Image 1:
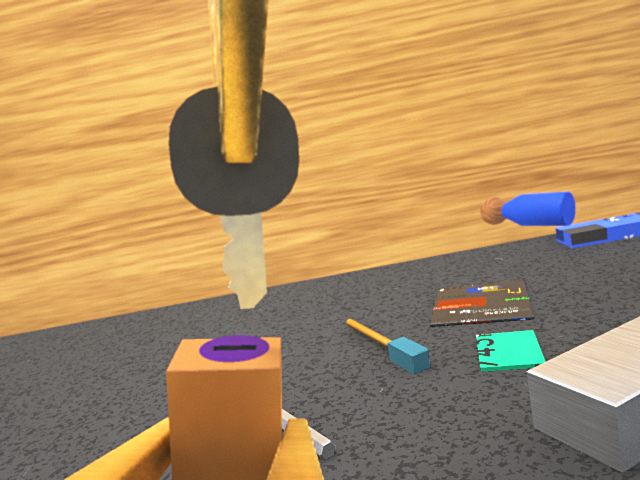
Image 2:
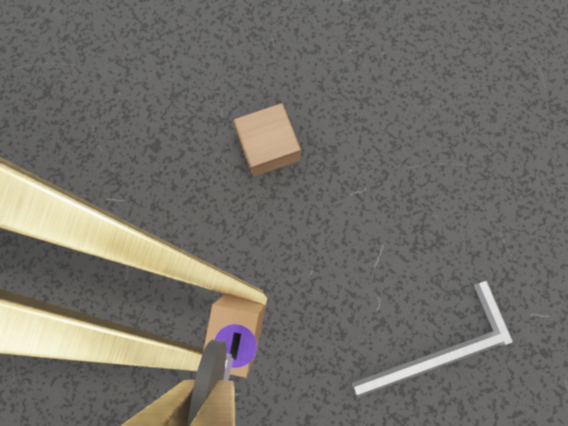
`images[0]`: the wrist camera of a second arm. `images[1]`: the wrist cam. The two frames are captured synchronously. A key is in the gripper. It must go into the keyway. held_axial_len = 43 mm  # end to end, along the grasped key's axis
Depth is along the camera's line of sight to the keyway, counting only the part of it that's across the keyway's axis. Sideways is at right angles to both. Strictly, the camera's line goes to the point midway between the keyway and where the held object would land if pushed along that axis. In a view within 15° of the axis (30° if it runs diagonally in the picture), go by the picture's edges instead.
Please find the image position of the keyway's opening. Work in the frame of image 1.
[234, 348]

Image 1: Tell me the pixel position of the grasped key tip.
[247, 306]

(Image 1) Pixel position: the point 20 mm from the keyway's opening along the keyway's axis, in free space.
[231, 253]

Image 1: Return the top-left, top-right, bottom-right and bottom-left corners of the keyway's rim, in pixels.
[213, 346], [256, 345], [255, 350], [212, 351]

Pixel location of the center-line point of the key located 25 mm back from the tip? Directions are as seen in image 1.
[237, 183]

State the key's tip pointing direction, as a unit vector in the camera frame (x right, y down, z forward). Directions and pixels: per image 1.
[0.05, 0.98, 0.19]

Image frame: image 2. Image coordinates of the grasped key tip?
[229, 361]

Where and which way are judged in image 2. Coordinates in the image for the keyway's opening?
[235, 346]

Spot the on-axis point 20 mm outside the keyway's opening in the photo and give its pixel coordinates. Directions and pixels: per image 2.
[224, 363]

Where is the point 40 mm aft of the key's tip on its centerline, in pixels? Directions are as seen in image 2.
[200, 404]

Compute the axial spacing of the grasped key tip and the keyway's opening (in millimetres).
8.8 mm

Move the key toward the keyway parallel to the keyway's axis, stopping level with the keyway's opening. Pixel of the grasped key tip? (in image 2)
[233, 354]

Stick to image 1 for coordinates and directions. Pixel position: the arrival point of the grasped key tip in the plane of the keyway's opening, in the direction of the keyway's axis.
[248, 347]

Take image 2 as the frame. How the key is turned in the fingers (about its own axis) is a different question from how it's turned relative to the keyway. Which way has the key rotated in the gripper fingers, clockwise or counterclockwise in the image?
Clockwise

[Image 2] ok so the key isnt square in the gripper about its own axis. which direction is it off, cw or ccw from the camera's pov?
cw

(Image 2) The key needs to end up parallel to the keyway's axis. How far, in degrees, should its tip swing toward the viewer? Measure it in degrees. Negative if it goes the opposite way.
+2

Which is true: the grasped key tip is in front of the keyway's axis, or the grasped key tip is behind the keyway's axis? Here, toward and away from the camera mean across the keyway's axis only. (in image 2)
behind
